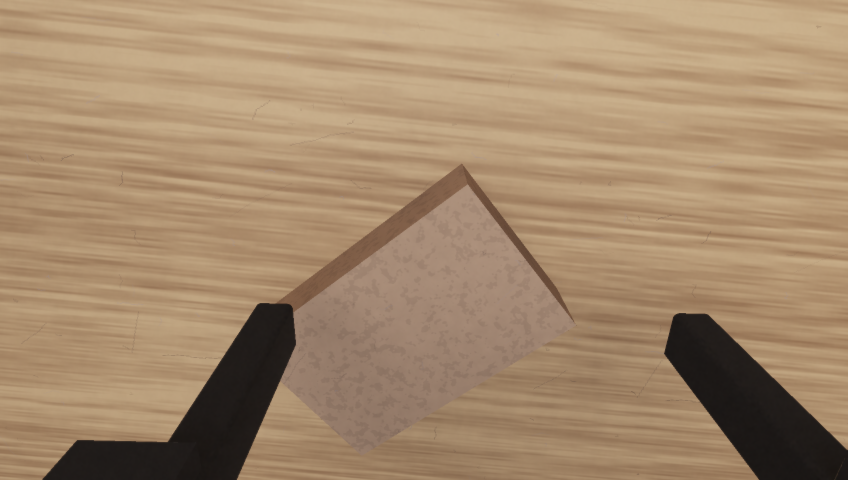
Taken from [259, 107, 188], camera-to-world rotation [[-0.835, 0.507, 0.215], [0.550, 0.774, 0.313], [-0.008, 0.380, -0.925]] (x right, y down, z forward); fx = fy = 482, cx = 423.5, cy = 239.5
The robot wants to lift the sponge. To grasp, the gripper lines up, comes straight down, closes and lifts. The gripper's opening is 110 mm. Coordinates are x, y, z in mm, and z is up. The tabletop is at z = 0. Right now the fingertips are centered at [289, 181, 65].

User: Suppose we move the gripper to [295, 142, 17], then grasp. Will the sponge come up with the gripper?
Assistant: No

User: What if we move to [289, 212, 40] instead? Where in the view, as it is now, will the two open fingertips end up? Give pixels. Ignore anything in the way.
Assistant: [367, 348] and [668, 355]

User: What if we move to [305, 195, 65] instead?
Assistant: [285, 378] and [636, 387]

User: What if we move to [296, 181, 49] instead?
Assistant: [291, 307] and [624, 315]

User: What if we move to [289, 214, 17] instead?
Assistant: [375, 317] and [644, 324]

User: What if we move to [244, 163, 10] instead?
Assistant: [395, 150] and [692, 157]
